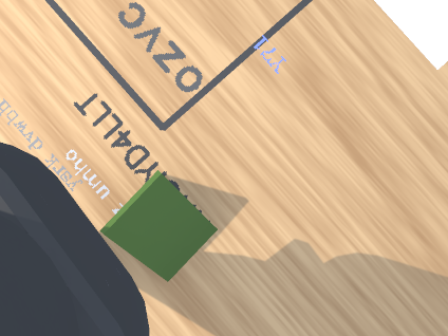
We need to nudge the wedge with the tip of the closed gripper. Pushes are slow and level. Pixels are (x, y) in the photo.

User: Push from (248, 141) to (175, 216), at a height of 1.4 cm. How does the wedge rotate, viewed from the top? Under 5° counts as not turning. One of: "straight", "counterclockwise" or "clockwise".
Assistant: clockwise
